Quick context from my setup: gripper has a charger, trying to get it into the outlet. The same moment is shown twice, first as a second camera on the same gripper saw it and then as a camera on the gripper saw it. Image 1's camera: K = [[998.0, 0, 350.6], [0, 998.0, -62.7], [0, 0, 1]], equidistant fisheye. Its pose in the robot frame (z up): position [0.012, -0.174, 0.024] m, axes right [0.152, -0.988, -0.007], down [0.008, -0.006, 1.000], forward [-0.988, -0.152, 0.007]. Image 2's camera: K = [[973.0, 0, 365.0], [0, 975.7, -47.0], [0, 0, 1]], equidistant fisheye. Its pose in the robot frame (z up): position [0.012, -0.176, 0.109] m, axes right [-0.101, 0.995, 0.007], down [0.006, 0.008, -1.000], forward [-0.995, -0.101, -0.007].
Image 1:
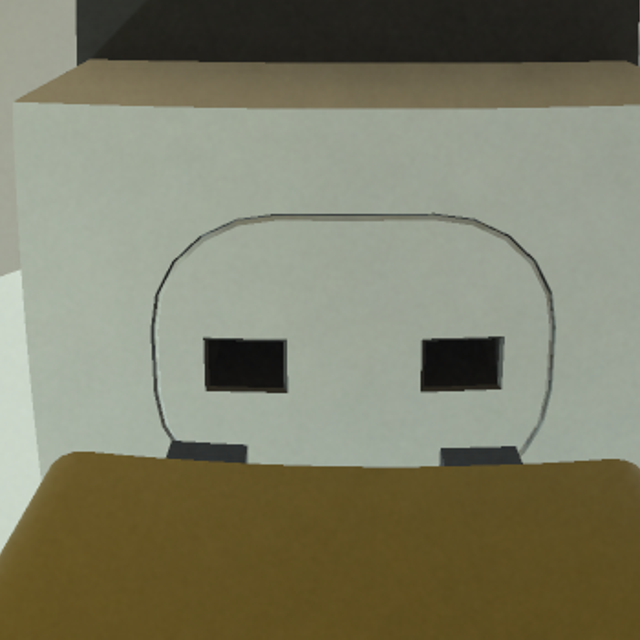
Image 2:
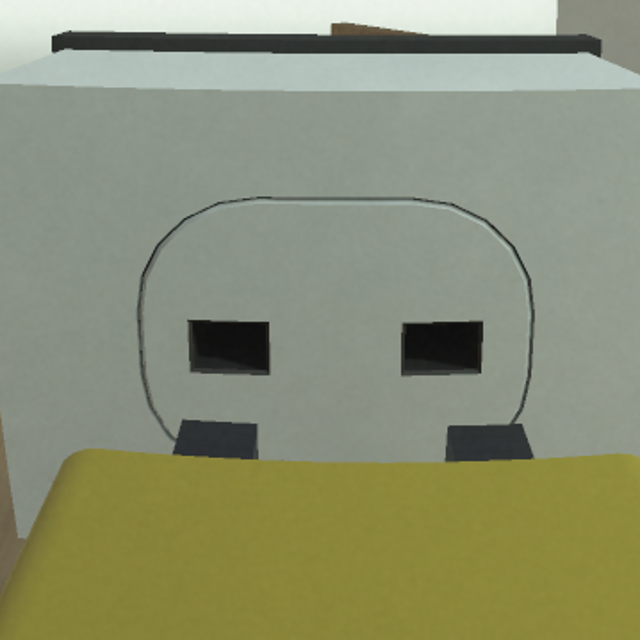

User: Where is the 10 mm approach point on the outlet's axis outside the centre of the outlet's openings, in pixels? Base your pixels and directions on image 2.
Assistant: (335, 391)
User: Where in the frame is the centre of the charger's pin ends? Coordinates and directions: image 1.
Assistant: (343, 466)
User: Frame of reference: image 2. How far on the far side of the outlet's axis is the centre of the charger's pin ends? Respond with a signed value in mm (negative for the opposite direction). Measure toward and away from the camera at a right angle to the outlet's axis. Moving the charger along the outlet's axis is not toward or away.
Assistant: 0.0
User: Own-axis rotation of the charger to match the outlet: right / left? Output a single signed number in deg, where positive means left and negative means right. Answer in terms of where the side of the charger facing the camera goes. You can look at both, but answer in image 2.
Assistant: 1
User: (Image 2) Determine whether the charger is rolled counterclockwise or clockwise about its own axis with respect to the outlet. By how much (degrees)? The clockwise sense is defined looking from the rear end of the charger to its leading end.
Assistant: clockwise, 1°
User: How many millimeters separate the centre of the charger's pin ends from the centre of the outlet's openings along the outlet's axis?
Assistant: 20.2 mm
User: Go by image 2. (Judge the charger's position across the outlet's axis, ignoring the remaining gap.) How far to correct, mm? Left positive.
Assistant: 1.5 mm
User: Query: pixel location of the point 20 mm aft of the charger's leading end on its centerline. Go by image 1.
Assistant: (347, 602)
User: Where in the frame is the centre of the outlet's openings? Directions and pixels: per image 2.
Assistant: (335, 349)
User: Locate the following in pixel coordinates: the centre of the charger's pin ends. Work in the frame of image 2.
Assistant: (352, 442)
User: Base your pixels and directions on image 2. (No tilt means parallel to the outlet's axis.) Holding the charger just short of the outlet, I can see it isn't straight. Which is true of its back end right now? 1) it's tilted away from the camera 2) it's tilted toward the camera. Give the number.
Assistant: 1
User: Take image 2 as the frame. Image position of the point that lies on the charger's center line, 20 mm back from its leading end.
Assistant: (358, 593)
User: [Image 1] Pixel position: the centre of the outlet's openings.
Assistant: (354, 366)
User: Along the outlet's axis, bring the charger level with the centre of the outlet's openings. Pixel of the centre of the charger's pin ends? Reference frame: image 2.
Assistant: (349, 349)
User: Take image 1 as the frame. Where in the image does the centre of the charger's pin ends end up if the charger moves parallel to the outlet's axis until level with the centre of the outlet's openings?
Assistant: (340, 367)
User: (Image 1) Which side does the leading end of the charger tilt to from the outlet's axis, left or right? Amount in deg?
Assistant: 0°
